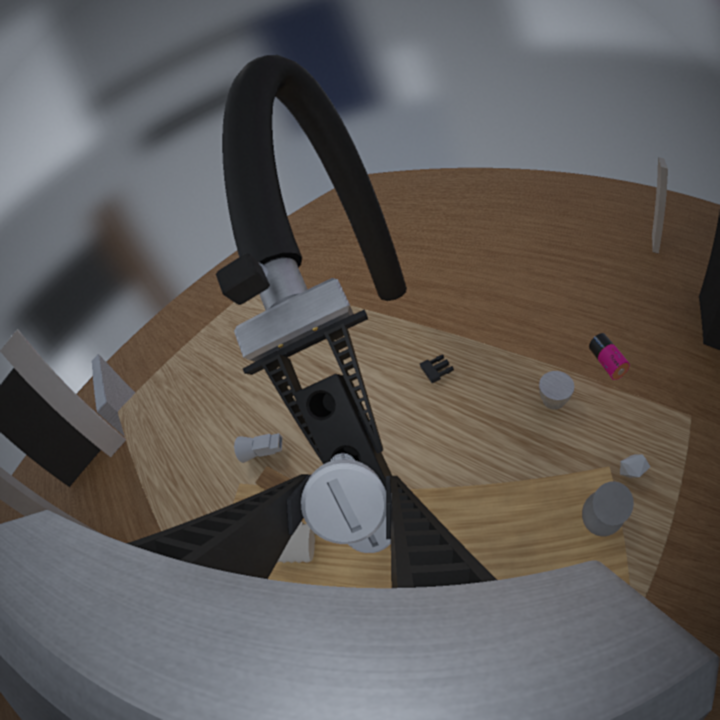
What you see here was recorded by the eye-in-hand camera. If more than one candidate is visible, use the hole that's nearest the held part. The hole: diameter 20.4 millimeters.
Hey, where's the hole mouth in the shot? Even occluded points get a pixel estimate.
(346, 459)
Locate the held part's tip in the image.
(342, 466)
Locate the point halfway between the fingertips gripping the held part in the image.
(349, 490)
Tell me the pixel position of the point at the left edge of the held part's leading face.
(330, 465)
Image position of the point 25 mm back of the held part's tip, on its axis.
(342, 472)
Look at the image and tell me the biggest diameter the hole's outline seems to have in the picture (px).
25
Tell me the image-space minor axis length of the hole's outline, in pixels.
24
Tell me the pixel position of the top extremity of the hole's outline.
(346, 447)
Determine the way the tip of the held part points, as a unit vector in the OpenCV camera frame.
[-0.06, 0.15, 0.99]
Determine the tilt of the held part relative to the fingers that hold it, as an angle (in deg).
9
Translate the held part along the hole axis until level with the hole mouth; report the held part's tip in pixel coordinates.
(345, 459)
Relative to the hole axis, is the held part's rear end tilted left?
no
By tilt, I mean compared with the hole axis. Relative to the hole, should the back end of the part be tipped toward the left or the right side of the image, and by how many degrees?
Toward the left side, 8 degrees
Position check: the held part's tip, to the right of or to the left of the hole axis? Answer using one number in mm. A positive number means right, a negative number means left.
-0.1
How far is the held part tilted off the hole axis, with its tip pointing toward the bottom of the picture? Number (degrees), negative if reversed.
4
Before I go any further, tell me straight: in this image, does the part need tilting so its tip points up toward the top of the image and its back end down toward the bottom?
Yes
